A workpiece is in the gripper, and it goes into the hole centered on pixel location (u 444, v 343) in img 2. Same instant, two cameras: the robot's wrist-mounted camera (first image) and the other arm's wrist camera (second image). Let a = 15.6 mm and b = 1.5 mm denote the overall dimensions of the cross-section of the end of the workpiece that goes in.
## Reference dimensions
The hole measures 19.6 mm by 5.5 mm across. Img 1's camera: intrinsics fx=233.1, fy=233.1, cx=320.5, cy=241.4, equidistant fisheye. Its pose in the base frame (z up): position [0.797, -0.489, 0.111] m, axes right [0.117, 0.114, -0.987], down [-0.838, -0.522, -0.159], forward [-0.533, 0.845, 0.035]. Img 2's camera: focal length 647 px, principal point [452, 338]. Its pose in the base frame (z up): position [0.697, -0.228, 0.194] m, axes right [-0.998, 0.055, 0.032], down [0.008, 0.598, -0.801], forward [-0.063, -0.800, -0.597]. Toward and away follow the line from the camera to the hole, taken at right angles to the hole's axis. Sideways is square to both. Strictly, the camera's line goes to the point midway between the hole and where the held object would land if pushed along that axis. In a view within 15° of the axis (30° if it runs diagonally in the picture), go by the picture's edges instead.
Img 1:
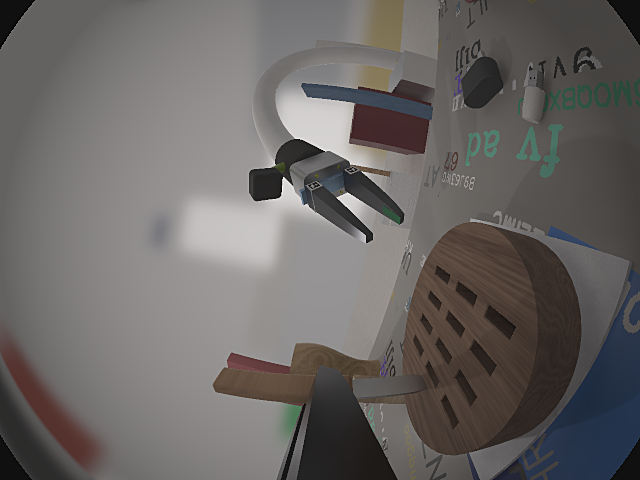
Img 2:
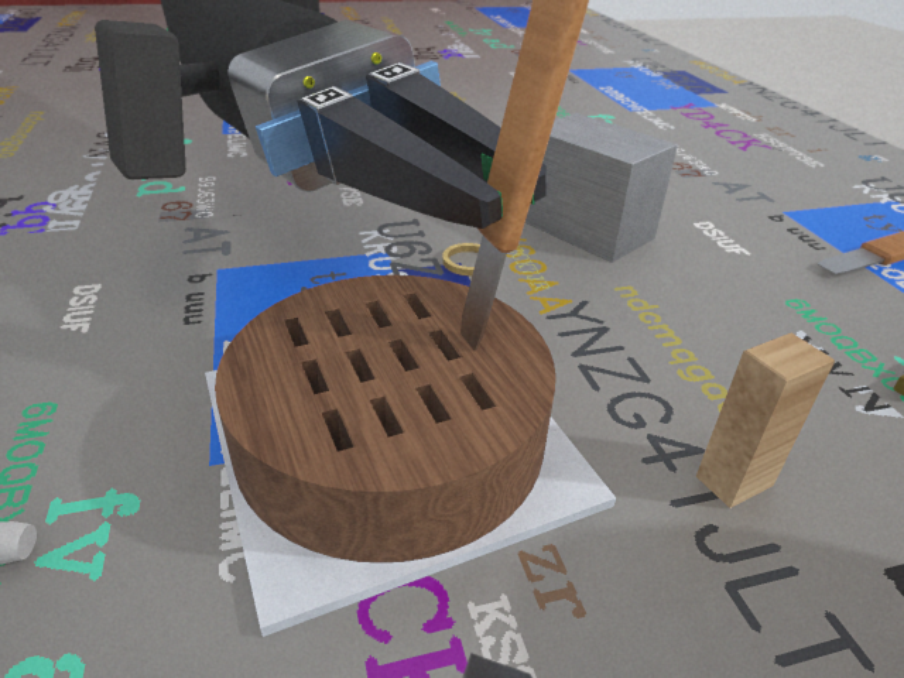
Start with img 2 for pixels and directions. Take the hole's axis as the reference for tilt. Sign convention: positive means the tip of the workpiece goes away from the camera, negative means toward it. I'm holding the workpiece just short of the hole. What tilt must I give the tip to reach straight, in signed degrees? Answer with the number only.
5
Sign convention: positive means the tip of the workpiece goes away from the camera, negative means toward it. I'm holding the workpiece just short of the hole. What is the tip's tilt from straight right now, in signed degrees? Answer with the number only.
-5
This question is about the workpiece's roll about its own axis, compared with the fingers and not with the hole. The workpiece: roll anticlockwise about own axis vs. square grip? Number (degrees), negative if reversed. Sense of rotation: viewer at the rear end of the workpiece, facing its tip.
-11
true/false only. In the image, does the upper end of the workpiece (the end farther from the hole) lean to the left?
false
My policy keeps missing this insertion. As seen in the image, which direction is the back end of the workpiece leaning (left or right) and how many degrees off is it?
Right, 10 degrees
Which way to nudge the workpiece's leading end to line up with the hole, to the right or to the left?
left
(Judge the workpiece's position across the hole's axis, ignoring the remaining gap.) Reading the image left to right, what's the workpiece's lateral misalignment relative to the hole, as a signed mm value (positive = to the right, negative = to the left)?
+9.2 mm
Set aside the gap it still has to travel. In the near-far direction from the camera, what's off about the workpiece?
It's too far from the camera.
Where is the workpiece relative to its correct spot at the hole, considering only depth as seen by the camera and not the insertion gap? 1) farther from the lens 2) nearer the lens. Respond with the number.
1
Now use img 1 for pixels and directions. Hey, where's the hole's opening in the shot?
[431, 373]
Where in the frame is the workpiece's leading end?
[424, 381]
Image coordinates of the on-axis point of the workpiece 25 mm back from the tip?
[384, 386]
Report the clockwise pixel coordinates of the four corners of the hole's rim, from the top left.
[428, 360], [438, 381], [434, 388], [425, 367]
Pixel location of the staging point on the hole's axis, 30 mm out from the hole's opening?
[382, 372]
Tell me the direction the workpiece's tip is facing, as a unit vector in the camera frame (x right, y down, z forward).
[1.00, -0.03, -0.07]
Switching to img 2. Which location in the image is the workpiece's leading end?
[468, 342]
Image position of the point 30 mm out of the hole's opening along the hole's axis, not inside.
[446, 278]
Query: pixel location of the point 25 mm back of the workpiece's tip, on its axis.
[482, 286]
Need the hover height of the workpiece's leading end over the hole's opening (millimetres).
0.2
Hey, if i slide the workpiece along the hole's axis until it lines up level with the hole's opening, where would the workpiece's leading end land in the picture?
[468, 342]
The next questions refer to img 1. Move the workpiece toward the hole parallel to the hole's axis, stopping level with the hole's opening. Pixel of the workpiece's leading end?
[424, 381]
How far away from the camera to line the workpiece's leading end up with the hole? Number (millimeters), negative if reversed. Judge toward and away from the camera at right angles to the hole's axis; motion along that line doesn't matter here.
-8.1
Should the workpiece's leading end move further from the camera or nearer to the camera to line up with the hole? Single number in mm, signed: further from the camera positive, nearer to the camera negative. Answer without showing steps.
-8.1
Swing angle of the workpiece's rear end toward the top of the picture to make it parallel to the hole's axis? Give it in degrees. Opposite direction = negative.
8
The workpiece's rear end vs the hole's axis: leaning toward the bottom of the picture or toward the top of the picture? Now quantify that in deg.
8° down
